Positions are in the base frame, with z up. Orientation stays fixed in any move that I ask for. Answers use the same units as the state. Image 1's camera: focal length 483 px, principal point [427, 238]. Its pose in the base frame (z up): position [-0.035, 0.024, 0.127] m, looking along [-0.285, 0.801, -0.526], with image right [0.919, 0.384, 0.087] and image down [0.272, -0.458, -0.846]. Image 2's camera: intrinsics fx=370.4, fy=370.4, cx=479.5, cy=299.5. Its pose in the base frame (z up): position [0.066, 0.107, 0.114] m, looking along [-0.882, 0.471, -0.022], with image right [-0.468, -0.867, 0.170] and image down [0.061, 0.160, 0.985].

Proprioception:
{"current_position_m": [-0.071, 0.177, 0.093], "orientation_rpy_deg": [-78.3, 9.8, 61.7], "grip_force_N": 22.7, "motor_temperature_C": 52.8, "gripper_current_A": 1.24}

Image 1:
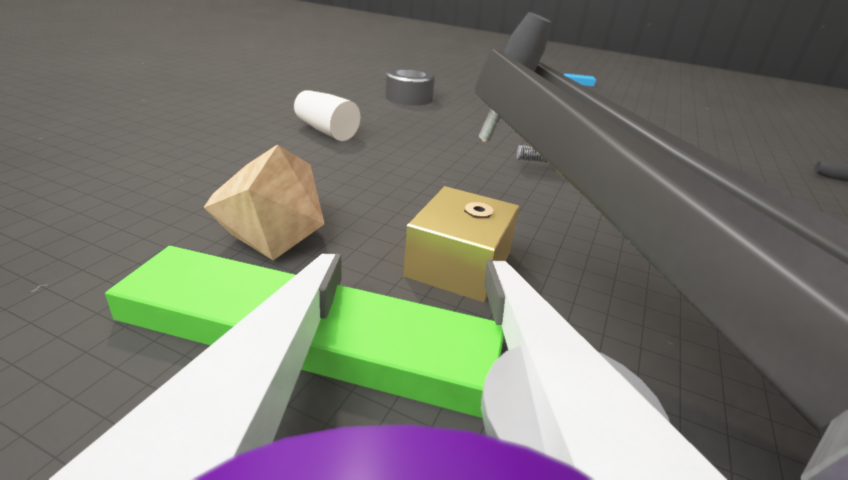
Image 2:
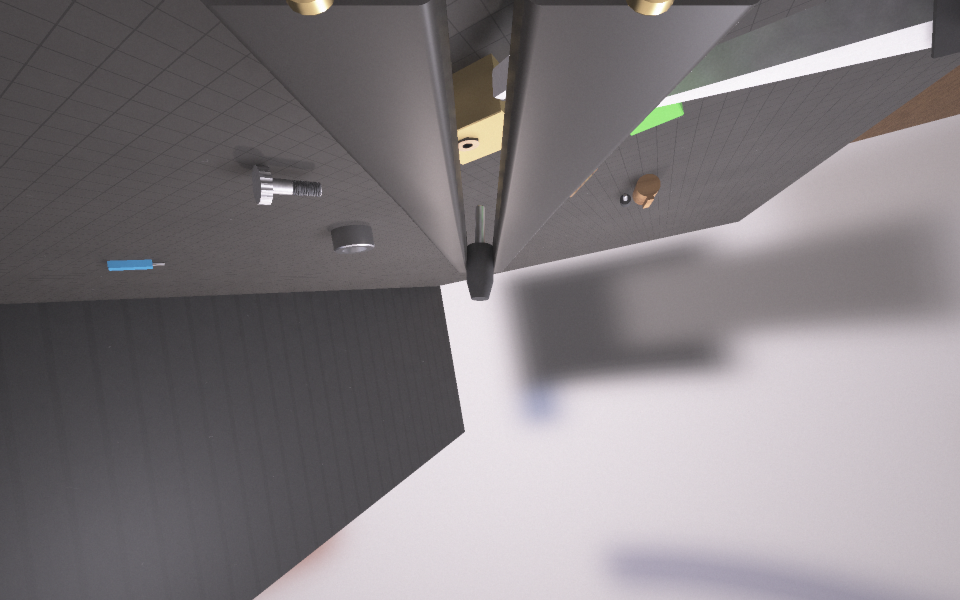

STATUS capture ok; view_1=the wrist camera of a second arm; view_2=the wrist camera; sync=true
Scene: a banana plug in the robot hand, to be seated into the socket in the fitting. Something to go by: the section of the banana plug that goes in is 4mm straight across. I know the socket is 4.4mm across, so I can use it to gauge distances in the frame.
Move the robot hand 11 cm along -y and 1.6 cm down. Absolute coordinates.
[-0.071, 0.067, 0.077]
